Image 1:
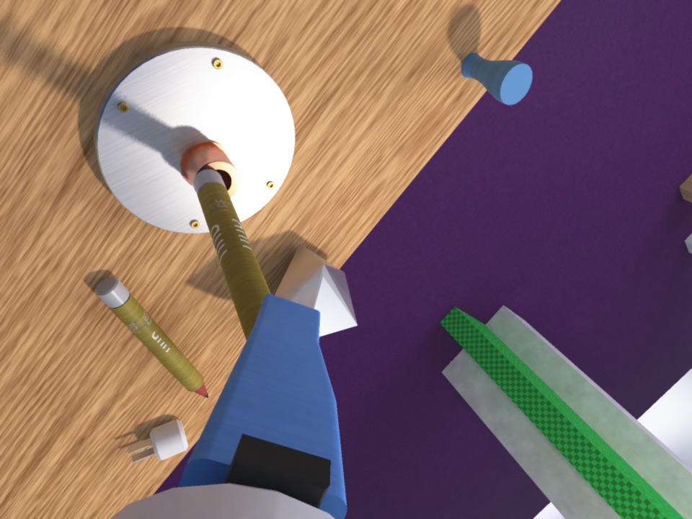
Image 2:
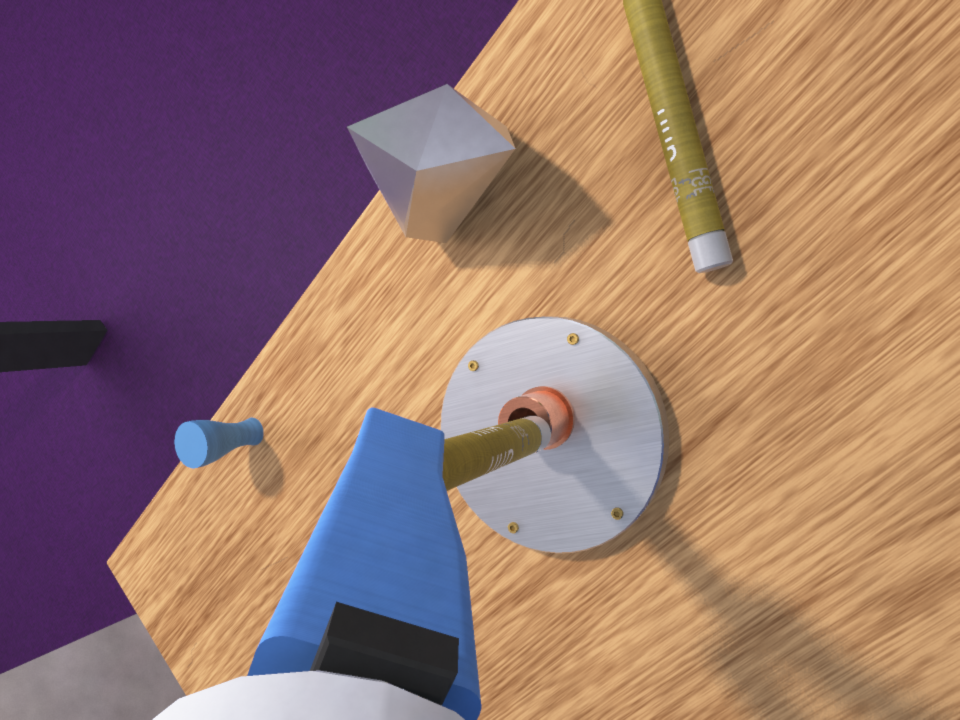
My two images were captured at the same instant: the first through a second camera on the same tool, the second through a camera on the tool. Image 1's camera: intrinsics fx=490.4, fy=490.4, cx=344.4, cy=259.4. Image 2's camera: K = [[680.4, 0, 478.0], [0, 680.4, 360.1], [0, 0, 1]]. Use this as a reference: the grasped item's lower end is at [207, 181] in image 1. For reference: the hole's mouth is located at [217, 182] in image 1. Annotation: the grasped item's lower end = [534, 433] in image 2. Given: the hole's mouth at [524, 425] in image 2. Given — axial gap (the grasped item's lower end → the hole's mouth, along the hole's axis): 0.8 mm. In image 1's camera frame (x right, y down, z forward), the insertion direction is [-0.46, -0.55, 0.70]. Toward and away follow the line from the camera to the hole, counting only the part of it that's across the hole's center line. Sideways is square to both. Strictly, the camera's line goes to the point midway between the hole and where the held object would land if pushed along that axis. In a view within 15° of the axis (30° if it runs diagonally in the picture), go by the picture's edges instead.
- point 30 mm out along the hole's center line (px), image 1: [234, 209]
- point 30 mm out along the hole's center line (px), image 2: [493, 437]
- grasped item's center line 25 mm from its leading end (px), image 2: [514, 440]
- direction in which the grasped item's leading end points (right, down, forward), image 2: [0.39, -0.01, 0.92]
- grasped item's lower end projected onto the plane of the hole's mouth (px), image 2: [535, 433]
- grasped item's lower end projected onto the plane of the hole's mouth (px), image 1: [207, 180]
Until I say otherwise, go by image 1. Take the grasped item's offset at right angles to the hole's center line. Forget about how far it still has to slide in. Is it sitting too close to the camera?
Yes
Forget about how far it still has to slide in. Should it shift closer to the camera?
No
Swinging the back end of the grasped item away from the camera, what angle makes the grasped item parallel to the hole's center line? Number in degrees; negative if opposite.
-2
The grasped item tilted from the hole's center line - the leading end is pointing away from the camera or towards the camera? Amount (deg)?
2° towards
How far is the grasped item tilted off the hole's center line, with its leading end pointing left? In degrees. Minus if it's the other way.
-6
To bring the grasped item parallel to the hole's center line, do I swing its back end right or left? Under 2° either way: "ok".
right
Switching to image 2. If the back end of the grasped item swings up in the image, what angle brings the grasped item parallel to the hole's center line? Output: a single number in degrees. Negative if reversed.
-1
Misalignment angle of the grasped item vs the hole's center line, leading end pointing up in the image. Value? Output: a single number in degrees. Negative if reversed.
-1
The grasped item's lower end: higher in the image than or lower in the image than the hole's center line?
lower
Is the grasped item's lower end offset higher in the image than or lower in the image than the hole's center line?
lower
